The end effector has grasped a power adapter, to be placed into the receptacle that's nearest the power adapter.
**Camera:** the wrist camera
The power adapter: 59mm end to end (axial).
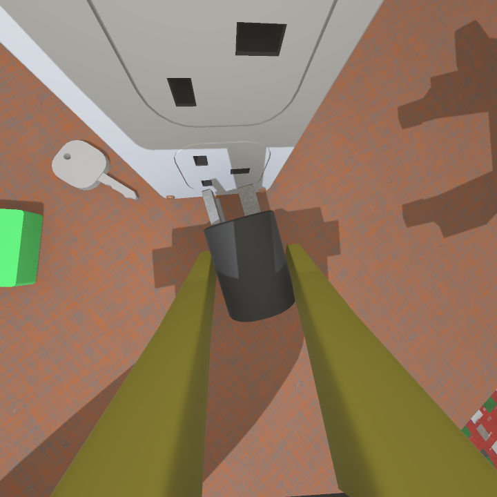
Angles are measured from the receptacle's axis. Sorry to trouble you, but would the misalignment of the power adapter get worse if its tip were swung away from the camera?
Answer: No
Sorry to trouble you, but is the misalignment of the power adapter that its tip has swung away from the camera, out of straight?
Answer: No
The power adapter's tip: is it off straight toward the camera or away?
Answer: Toward, by 8°.
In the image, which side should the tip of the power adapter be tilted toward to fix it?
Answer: Right
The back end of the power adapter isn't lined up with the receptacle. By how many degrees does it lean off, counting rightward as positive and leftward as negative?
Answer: +9°
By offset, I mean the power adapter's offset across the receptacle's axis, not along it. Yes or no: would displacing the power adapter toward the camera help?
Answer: Yes
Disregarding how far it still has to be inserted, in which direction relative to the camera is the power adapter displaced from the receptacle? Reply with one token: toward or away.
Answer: away
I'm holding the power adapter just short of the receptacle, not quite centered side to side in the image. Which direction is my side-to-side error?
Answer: Rightward.
